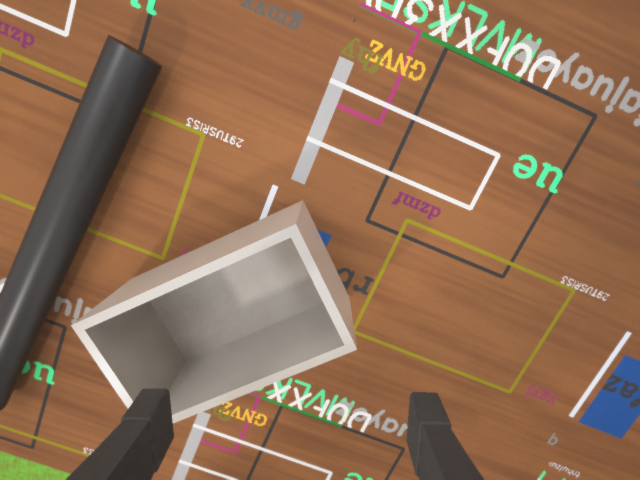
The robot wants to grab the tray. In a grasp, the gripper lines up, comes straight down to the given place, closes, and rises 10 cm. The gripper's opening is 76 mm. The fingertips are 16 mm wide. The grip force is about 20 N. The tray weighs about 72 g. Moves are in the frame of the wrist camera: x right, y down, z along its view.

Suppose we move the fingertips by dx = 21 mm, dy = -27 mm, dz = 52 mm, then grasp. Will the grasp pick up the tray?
Yes.

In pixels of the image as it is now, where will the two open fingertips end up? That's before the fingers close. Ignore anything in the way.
(260, 305) and (428, 307)

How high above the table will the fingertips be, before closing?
35 mm

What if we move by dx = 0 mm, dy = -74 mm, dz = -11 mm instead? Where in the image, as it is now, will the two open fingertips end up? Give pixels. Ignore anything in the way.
(158, 178) and (416, 181)

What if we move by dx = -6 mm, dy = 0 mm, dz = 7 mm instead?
(163, 404) and (386, 408)

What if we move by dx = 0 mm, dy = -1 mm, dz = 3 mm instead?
(175, 405) and (405, 409)

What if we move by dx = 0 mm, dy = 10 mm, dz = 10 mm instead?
(182, 428) and (401, 432)

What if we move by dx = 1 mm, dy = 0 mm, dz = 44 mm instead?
(212, 369) and (387, 371)

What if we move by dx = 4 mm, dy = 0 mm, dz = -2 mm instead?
(183, 416) and (422, 420)

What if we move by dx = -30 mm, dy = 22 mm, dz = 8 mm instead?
(94, 468) and (316, 472)
